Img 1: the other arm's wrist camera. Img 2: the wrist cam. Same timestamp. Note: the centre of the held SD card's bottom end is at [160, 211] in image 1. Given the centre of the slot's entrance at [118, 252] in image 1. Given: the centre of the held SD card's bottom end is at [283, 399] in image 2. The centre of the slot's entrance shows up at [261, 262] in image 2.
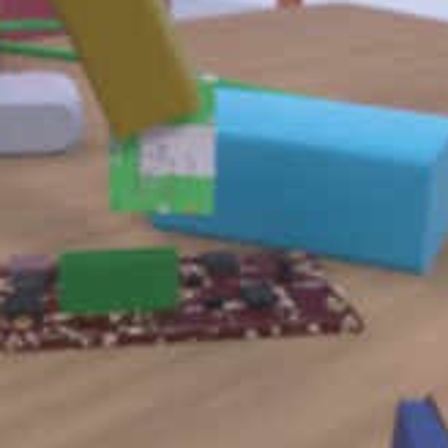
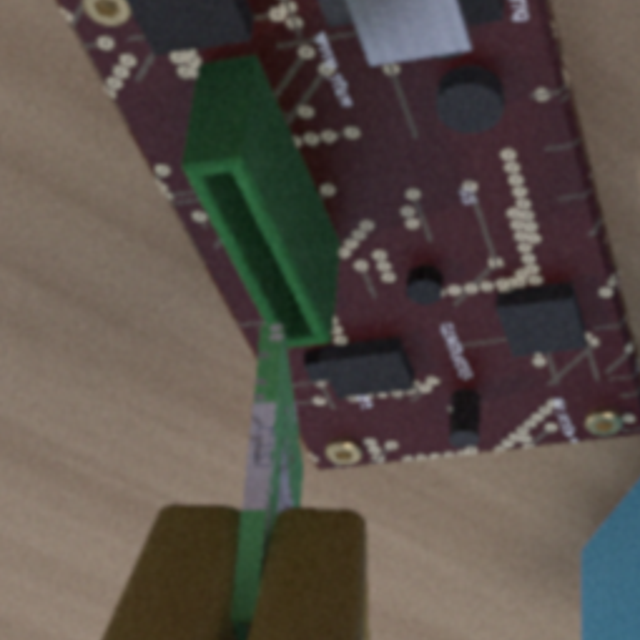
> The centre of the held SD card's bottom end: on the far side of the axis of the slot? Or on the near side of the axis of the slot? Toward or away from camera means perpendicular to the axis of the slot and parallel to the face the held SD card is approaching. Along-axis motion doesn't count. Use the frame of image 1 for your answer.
far side
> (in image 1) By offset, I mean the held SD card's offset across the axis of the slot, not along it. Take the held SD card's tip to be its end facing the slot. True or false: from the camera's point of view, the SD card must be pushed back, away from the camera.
False
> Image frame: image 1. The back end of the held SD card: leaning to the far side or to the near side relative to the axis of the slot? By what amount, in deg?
far side, 1.0°
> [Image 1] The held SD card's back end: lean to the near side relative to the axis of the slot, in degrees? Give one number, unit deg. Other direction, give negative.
-1.0
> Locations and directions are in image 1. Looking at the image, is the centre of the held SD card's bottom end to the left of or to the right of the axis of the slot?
right
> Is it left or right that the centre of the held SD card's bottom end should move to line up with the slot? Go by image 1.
left
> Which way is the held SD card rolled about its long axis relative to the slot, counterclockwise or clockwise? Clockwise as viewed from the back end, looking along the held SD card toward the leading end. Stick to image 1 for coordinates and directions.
clockwise
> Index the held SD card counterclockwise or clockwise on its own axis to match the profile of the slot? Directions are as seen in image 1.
counterclockwise
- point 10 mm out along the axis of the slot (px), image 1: [118, 212]
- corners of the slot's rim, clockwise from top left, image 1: [64, 253], [170, 248], [172, 252], [66, 257]
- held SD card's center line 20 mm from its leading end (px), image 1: [161, 127]
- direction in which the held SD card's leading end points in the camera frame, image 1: [0.00, 0.91, 0.43]
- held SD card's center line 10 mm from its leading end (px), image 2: [276, 482]
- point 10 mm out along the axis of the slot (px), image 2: [251, 342]
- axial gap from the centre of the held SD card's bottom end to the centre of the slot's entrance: 10 mm
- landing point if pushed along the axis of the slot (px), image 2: [292, 324]
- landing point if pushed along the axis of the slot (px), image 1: [160, 250]
